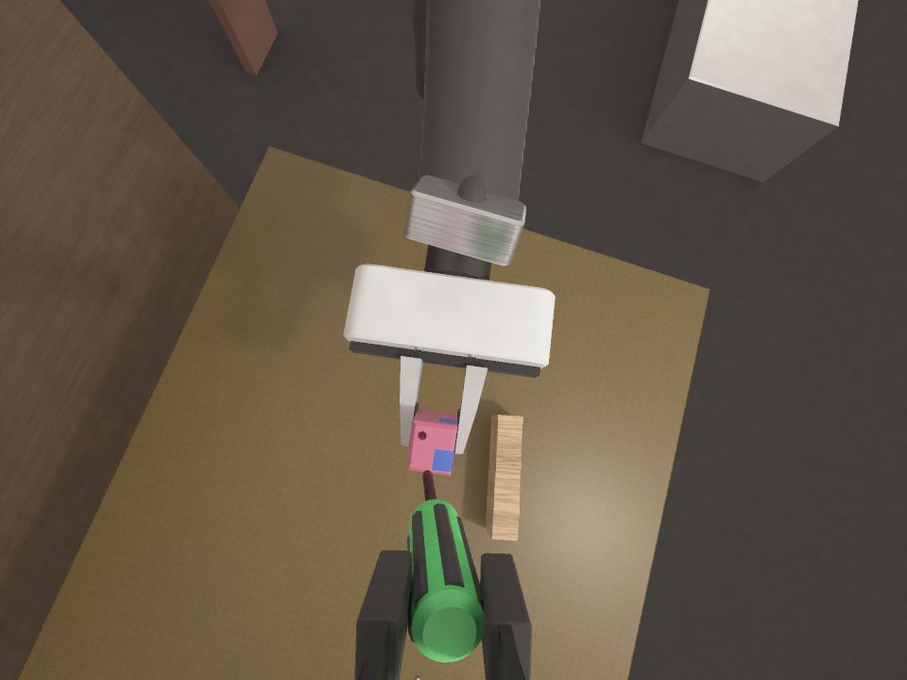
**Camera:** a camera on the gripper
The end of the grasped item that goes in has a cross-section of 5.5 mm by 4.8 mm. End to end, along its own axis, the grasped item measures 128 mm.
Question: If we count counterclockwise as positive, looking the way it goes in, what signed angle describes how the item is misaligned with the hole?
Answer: -11°
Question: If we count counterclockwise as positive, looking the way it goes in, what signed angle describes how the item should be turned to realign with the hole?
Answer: 11°
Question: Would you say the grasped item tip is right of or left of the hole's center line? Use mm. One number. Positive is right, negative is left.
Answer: 8
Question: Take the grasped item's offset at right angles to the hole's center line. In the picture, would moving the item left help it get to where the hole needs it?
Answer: Yes
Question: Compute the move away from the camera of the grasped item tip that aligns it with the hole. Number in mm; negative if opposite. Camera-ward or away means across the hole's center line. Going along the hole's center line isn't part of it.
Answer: -17
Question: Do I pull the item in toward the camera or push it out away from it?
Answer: Pull it in toward the camera, 17 mm.
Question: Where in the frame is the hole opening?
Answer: (422, 435)
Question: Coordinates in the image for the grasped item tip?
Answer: (427, 474)
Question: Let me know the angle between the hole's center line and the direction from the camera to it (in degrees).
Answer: 15
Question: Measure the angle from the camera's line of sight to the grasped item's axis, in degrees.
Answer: 19
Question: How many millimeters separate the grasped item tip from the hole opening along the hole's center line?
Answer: Hard to tell when looking along the axis: probably 3 to 31 mm. A side view would help.
